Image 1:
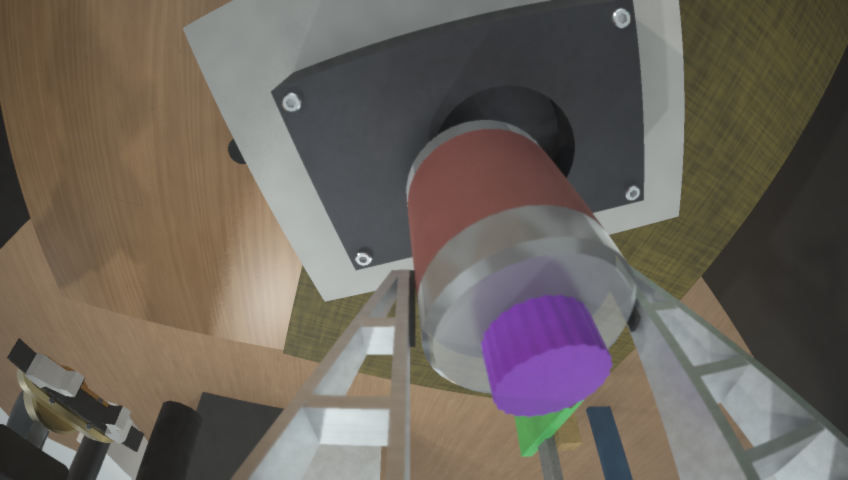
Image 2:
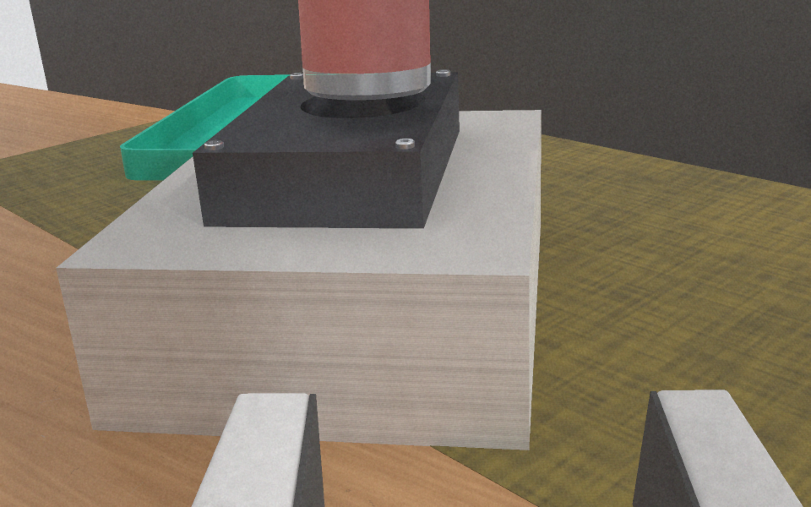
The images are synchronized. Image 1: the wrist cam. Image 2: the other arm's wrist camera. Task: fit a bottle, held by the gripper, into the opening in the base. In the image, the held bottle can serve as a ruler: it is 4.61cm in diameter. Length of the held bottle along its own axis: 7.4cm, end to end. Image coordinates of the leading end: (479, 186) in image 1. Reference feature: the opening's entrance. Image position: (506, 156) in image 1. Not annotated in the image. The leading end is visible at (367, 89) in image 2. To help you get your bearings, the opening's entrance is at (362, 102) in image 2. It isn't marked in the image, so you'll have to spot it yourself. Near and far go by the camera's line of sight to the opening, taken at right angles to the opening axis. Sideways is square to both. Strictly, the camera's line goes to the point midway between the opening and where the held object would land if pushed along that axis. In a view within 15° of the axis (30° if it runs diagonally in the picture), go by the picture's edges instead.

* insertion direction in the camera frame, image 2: [0.05, 0.92, 0.39]
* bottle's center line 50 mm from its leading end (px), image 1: (522, 296)
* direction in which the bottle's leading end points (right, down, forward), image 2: [0.03, 0.94, 0.34]
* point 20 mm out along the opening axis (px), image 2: (359, 49)
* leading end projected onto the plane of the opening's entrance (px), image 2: (369, 109)
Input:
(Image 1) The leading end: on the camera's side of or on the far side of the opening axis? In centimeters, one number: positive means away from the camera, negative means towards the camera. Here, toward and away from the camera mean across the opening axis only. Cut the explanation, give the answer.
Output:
0.3
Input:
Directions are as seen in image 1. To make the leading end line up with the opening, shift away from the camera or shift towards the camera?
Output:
towards
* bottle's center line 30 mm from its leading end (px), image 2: (364, 4)
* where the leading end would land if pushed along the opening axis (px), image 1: (476, 176)
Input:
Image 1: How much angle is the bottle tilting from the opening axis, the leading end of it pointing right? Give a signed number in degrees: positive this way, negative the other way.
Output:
-4
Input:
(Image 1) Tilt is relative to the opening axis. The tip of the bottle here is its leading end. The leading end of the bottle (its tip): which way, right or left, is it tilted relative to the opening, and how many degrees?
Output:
Left, 4°
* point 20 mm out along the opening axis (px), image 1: (519, 185)
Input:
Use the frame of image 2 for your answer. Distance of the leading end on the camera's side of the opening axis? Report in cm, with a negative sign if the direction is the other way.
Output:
1.2
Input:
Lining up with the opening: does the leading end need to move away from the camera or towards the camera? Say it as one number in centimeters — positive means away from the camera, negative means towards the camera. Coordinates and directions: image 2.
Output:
1.2
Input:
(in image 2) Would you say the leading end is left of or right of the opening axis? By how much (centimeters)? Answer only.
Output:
right, 0.2 cm
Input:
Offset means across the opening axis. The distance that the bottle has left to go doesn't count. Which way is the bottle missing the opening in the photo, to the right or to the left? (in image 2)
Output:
It's missing it to the right.
